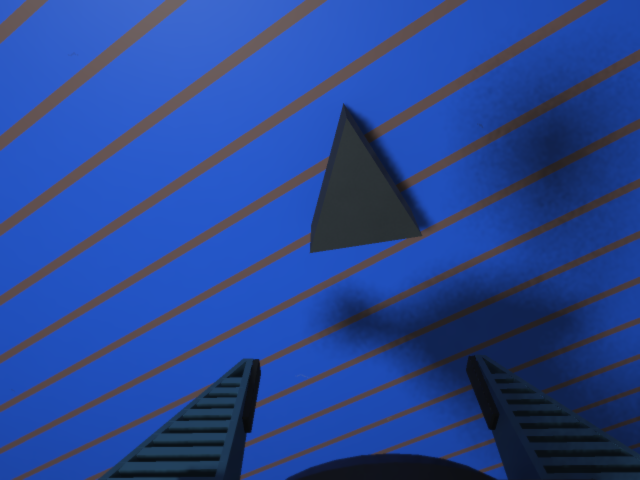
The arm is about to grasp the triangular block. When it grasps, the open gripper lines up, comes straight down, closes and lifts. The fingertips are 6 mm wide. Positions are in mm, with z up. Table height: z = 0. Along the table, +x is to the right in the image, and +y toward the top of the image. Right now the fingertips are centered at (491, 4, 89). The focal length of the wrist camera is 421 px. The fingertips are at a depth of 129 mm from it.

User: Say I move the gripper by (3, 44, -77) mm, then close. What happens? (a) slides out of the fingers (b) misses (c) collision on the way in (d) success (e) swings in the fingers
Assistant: d
